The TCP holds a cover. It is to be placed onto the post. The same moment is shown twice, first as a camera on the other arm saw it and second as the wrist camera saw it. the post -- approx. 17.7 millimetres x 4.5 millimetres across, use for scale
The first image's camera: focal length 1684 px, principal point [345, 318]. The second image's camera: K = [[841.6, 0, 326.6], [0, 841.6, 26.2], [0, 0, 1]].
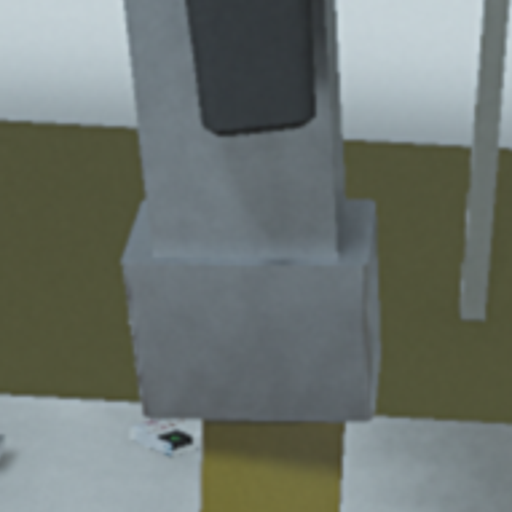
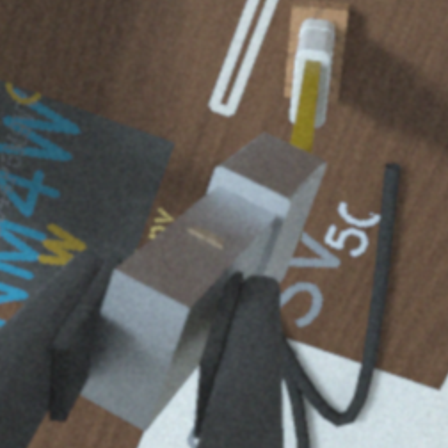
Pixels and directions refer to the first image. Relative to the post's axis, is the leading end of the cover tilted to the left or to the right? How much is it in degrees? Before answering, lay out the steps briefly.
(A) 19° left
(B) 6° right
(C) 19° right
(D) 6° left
Leading end at [263, 385]
30 mm back along its center line: [246, 169]
If it were straight, that would be at [273, 143]
The difference has a component of 25.3 px to the left
At about 8.78 px/mm, that's 25.3 / 8.78 = 2.9 mm
Its rear end leans asin(2.9 / 30) = 6° that way, so its leading end points to the right
Final answer: B

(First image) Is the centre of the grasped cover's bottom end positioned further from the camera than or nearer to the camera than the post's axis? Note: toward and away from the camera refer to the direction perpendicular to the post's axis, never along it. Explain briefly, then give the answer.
The first image: leading end at [263, 385], post at [273, 417]
The second image: leading end at [273, 206], post at [294, 201]
Let g be the gap along the axis, d the offset away from the first image's camera, and s the offset to the right in the first image
s ≈ -1.3 mm
In the first image it looks 3.8 mm out along the axis: 0.93 g + 0.36 d = 3.8
In the second image it looks -4.2 mm across the axis (right is positive): 1.0 d - 0.09 s = -4.2
Solving: g = 5.8 mm, d = -4.3 mm
Final answer: Nearer

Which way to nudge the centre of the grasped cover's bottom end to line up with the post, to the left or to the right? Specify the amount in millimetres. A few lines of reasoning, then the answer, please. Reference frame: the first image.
Leading end at [263, 385], post at [273, 417]
Gap along the axis ≈ 5.8 mm
Pushed straight on, it lands at [262, 429]
Its miss has a component of 10.9 px to the left
Scale that way ≈ 8.07 px/mm
Offset = 10.9 / 8.07 = 1.4 mm
Final answer: 1.4 mm right

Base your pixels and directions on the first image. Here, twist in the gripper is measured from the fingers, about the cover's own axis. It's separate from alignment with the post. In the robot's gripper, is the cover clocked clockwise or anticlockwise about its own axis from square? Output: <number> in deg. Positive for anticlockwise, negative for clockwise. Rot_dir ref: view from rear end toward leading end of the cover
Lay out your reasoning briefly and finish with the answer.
Across its leading end, its midline runs from [151, 383] to [377, 387]
Square in the fingers, that would run from [150, 400] to [375, 371]
So it's rolled about 14° clockwise
Final answer: -14

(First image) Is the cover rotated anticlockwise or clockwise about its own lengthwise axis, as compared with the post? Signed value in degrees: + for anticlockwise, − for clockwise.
-13

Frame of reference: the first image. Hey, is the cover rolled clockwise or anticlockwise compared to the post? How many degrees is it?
13° clockwise

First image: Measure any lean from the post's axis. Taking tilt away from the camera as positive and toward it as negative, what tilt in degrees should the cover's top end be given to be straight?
+16°
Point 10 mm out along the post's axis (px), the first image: [276, 342]
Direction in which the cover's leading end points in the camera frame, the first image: [0.04, 0.83, 0.56]
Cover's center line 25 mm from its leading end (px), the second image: [222, 257]
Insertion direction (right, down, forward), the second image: [0.04, -0.32, 0.95]
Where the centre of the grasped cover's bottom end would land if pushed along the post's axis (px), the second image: [275, 191]

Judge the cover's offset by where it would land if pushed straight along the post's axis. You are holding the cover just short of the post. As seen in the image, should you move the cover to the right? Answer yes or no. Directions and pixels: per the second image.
Yes
